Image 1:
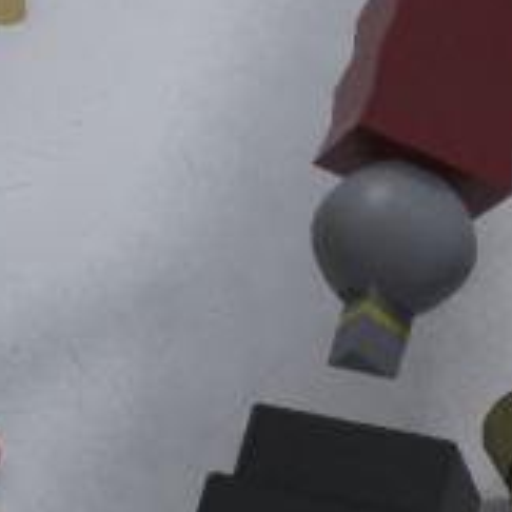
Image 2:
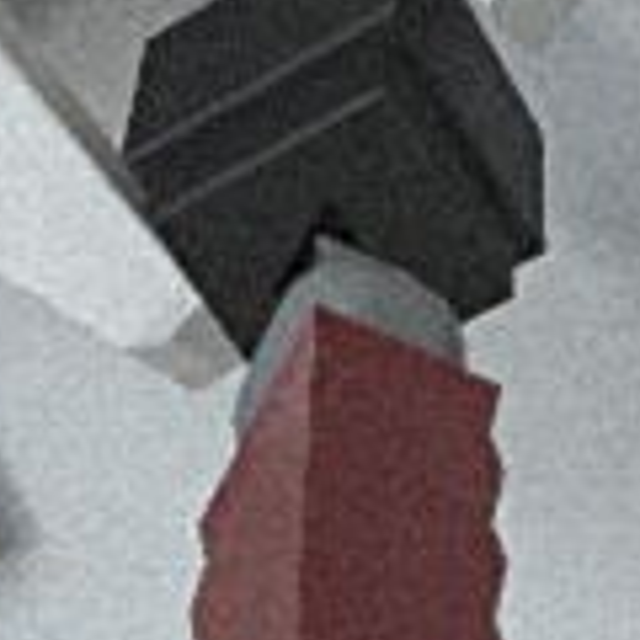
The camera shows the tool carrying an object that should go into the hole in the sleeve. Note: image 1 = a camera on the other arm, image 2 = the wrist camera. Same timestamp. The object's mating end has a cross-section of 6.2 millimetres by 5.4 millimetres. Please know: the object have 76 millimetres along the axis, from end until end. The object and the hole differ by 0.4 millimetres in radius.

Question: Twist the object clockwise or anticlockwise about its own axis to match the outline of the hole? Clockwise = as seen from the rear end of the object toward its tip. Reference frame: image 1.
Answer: Clockwise
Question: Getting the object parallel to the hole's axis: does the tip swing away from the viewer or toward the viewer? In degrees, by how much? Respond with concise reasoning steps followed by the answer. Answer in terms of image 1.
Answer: Tip at [358, 365]
30 mm back along its center line: [444, 61]
If it were straight, that would be at [443, 55]
The difference has a component of 4.9 px away from the viewer
At about 5.1 px/mm, that's 4.9 / 5.1 = 1.0 mm
Its rear end leans asin(1.0 / 30) = 2° that way, so its tip points toward the viewer
Answer: Away, 2°
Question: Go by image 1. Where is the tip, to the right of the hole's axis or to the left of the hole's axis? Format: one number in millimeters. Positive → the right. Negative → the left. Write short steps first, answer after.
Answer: Tip at [358, 365], hole at [372, 449]
Gap along the axis ≈ 6.5 mm
Pushed straight in, it lands at [338, 438]
Its miss has a component of 36.1 px to the left
Scale that way ≈ 12.13 px/mm
Offset = 36.1 / 12.13 = 3.0 mm
Answer: -3.0
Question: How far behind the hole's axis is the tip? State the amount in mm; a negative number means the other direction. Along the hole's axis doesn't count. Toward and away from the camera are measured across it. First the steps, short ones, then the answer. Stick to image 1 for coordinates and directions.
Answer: Image 1: tip at [358, 365], hole at [372, 449]
Image 2: tip at [353, 279], hole at [330, 262]
Let g be the gap along the axis, d the offset away from image 1's camera, and s the offset to the right in image 1
s ≈ -3.0 mm
In image 1 it looks 6.4 mm out along the axis: 0.97 g - 0.24 d = 6.4
In image 2 it looks 1.4 mm across the axis (right is positive): 0.78 d - 0.62 s = 1.4
Solving: g = 6.5 mm, d = -0.6 mm
Answer: -0.6
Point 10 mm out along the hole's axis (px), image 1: [402, 338]
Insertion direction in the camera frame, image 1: [-0.25, 0.91, -0.33]
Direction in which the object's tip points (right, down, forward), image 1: [-0.26, 0.90, -0.36]
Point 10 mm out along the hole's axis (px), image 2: [322, 348]
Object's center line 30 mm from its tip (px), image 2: [340, 595]
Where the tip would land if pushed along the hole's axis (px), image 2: [357, 224]
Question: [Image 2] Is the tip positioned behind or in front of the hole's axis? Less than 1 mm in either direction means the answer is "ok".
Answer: In front
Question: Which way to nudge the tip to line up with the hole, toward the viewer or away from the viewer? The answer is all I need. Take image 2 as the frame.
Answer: Away
